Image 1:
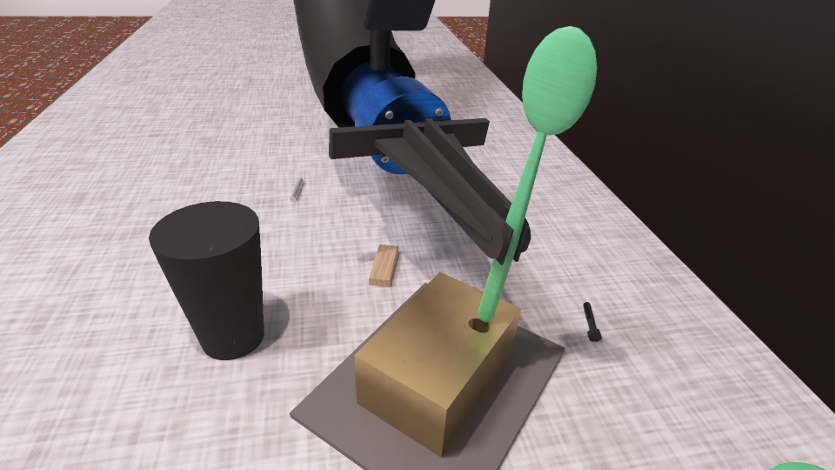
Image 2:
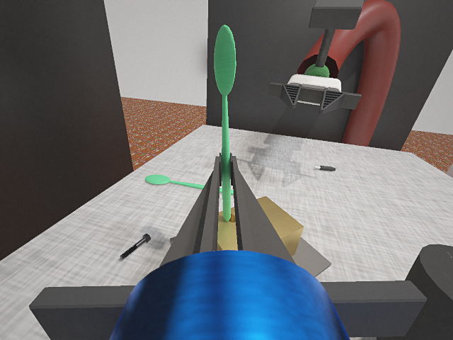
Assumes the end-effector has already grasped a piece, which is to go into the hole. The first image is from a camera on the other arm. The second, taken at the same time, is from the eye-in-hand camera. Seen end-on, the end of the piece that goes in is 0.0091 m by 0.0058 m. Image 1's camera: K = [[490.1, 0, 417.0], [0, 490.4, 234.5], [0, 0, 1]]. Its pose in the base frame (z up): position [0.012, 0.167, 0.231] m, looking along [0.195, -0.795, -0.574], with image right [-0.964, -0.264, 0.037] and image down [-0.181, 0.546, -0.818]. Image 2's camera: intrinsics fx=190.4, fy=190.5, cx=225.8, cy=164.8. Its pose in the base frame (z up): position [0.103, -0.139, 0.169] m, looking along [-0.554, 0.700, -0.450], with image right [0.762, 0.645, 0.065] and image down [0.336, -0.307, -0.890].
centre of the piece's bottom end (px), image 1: x=484, y=319
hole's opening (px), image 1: x=479, y=325
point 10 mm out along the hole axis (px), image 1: x=481, y=311
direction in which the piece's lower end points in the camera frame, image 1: [-0.14, 0.80, 0.59]
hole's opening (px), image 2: x=231, y=218
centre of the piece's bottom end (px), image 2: x=226, y=219
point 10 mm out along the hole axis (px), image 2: x=232, y=209
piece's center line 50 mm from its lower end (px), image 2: x=226, y=171
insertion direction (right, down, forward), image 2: [-0.07, 0.89, 0.45]
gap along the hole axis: 0.4 mm
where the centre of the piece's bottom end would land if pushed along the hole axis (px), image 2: x=226, y=219
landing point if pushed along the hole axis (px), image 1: x=484, y=319

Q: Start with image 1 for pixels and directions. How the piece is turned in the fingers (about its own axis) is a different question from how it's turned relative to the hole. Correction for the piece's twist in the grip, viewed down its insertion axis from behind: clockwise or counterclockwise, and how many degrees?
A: Clockwise 30°

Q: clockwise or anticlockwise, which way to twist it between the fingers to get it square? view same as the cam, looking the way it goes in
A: clockwise

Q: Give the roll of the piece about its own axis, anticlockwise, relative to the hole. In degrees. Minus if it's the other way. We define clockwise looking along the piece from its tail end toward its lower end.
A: -1

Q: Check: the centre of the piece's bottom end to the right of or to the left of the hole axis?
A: right

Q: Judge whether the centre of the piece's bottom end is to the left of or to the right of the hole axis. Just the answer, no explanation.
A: right

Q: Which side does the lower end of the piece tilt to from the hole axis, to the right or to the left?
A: left

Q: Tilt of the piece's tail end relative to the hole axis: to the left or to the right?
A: right

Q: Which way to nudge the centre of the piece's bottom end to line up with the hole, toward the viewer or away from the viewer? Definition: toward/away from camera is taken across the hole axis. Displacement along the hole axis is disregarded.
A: toward

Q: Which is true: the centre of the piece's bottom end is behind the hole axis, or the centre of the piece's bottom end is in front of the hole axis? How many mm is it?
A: behind, 4.8 mm
